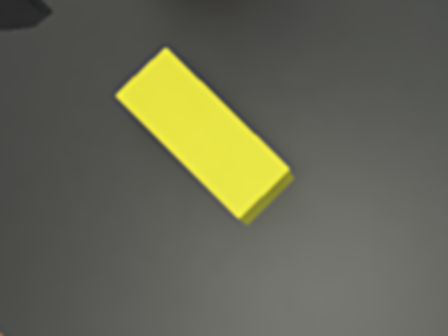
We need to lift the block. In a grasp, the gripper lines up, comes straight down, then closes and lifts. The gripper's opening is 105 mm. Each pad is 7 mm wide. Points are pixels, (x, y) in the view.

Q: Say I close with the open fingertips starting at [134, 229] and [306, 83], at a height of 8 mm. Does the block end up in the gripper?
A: Yes.
